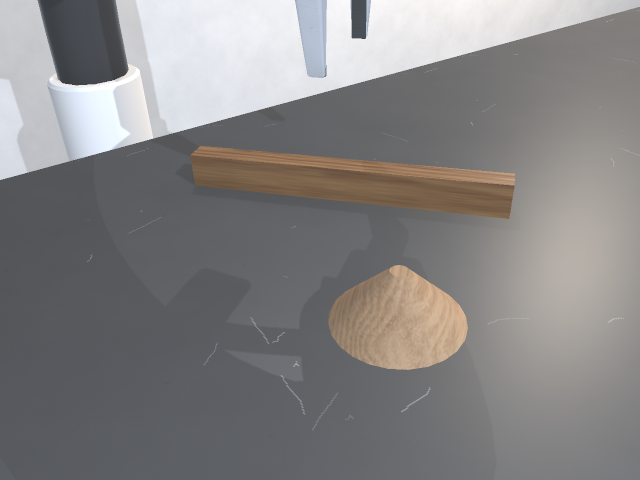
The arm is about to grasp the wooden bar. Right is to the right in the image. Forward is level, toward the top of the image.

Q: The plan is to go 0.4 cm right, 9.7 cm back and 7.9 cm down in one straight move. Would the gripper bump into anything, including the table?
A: No.
